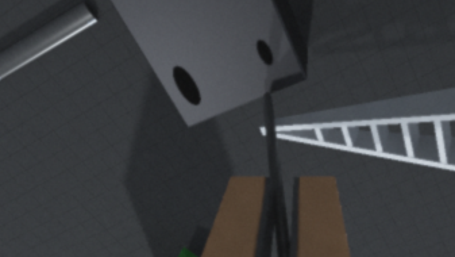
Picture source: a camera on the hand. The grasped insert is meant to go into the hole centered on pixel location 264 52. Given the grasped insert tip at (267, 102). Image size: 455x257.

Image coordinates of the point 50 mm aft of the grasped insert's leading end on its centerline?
(278, 201)

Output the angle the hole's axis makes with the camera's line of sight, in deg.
17°

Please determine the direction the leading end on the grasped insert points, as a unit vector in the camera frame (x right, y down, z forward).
[-0.12, -0.73, 0.67]

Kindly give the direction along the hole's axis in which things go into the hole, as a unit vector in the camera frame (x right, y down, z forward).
[0.00, -0.59, 0.81]

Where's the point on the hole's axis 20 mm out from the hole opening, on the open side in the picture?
(259, 72)

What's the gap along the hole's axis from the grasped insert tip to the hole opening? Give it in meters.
0.0050 m

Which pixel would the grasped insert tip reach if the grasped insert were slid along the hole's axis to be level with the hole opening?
(268, 96)

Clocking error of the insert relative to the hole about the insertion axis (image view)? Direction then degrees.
CW 22 deg

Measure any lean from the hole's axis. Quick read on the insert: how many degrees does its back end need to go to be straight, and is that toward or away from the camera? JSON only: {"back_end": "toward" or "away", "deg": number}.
{"back_end": "toward", "deg": 9}

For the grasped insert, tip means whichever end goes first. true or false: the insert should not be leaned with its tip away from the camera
false

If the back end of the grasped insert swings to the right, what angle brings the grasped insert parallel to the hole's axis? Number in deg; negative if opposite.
-10

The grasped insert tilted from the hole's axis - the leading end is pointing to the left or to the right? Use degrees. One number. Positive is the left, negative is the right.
10

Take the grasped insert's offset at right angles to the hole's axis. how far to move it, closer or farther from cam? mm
closer, 15.2 mm
